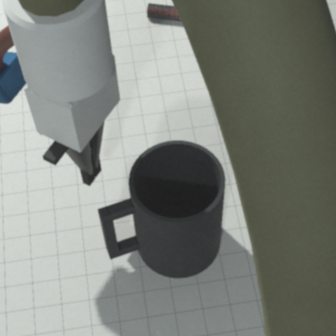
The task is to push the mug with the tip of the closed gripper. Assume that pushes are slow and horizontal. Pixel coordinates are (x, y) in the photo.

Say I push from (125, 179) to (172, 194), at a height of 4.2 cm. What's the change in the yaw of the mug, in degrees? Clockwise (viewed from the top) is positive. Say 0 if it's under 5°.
15
